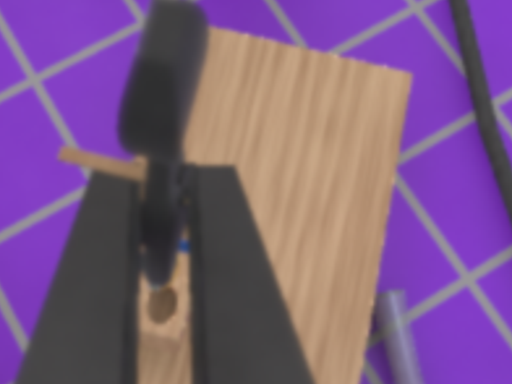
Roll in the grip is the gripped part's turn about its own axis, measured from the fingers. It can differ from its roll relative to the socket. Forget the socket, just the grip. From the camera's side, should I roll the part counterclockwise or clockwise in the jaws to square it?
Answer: counterclockwise
